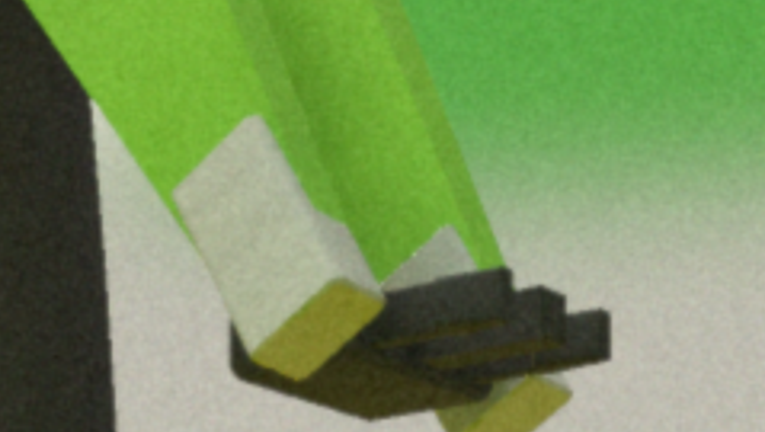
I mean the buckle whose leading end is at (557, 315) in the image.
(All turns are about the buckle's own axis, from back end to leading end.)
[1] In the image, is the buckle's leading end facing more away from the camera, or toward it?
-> toward
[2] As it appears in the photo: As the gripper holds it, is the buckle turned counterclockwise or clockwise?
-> counterclockwise
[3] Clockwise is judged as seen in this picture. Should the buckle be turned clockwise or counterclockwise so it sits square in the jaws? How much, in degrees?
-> 4° clockwise
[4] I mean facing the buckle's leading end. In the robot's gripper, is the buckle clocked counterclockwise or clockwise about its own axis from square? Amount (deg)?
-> 4° counterclockwise
